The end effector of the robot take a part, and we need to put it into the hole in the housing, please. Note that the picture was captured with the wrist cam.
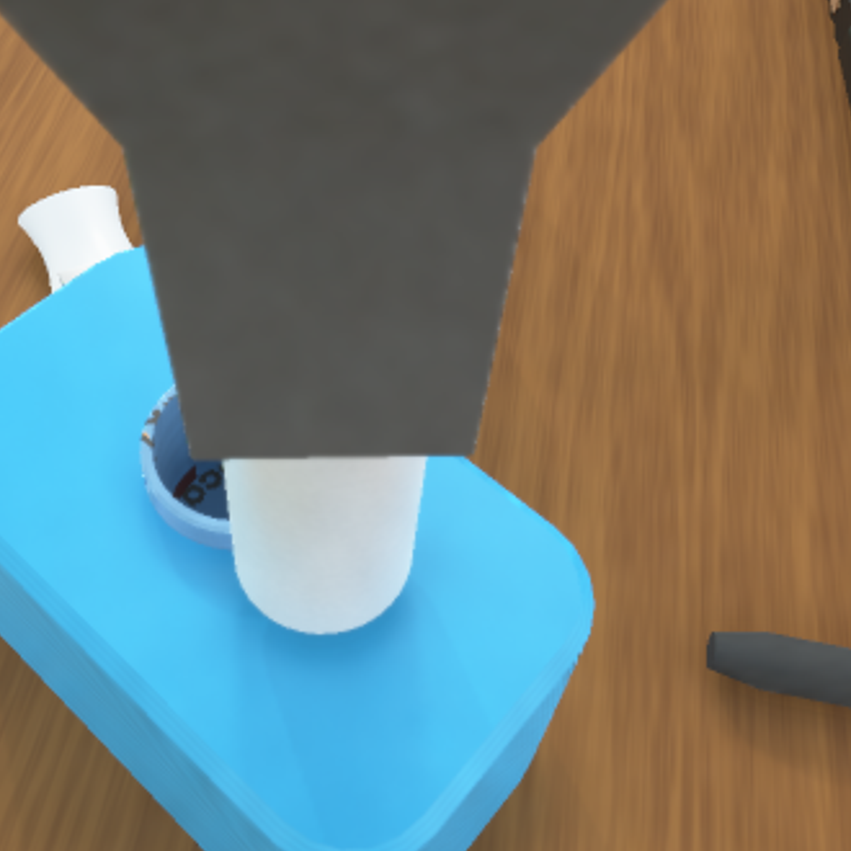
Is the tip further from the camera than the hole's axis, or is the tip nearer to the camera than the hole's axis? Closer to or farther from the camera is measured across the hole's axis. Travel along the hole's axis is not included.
Nearer
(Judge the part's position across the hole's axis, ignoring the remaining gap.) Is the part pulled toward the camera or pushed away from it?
pulled
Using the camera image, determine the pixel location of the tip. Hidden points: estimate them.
(323, 548)
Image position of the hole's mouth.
(242, 440)
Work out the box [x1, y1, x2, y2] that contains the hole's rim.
[151, 367, 331, 520]
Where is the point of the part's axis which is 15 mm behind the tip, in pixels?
(324, 471)
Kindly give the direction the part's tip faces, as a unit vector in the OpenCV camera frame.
[-0.06, 0.63, 0.77]
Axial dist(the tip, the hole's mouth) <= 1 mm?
Yes
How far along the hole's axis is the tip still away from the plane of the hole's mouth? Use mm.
0.2 mm
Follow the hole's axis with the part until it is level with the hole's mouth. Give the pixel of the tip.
(323, 548)
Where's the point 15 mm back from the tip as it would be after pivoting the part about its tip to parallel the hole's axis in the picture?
(324, 471)
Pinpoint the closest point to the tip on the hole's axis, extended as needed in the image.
(242, 439)
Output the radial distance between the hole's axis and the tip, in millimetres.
15.3 mm
